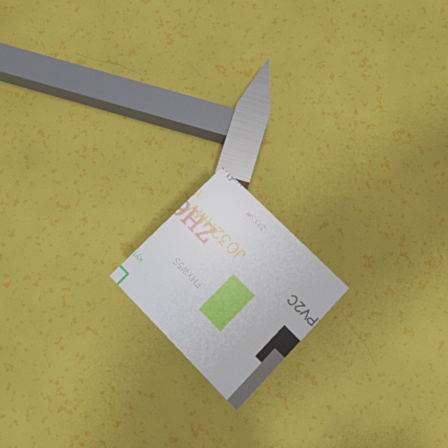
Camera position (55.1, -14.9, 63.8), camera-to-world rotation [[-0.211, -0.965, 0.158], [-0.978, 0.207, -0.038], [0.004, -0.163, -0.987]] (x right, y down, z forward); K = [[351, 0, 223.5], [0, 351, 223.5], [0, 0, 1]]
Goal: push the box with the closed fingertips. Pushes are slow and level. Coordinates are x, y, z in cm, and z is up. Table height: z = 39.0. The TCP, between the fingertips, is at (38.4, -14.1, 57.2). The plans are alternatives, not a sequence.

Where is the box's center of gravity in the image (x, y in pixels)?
(228, 281)

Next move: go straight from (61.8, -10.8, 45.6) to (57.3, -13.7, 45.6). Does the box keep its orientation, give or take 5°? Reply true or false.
true

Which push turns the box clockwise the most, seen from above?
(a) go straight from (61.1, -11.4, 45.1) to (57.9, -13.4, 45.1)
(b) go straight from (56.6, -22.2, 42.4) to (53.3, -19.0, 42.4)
(b)

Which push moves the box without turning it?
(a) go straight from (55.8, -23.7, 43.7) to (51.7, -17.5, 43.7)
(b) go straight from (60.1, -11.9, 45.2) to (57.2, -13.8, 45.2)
(b)
